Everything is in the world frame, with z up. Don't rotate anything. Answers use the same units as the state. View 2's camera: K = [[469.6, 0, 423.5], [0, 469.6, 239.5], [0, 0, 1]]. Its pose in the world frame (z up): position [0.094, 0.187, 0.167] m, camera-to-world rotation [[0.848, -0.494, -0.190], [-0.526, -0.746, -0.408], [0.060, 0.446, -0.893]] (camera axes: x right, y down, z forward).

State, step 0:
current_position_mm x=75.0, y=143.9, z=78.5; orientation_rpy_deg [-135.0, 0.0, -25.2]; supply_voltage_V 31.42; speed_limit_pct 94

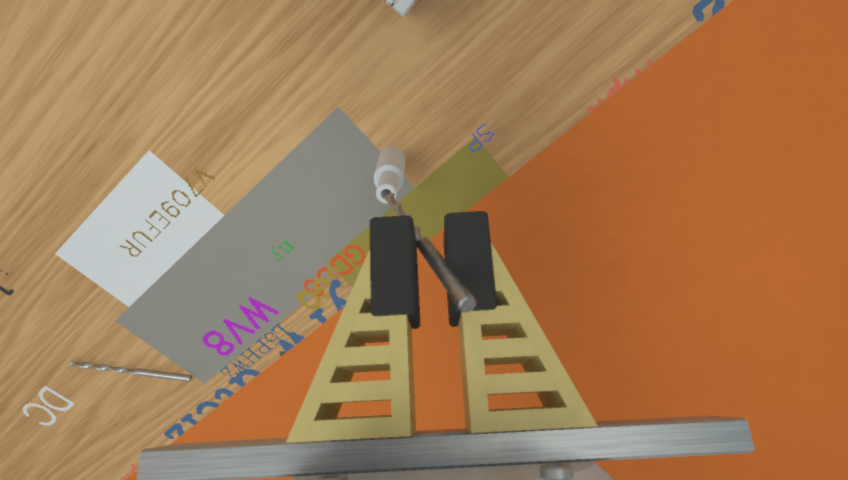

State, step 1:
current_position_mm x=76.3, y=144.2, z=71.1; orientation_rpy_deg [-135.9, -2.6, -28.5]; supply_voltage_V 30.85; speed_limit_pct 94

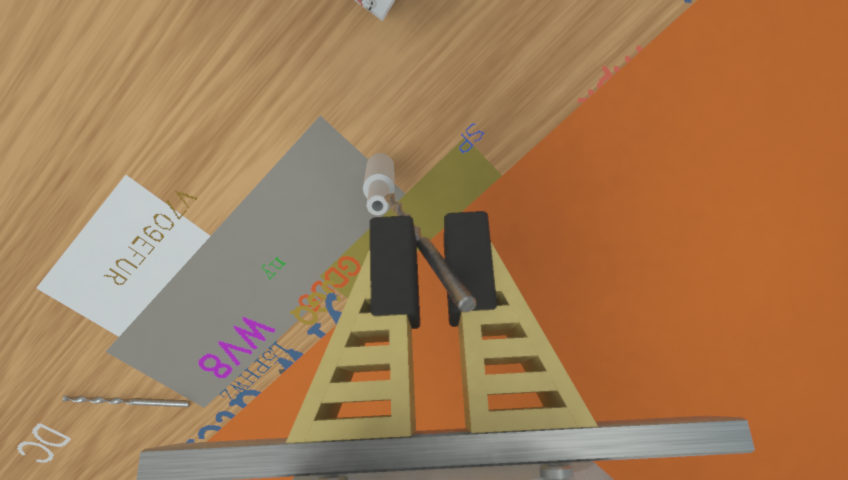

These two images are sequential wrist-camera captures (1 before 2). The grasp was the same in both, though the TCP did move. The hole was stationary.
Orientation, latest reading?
[-135.9, -2.6, -28.5]
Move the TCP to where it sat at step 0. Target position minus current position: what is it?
x=-1.3, y=-0.3, z=7.4
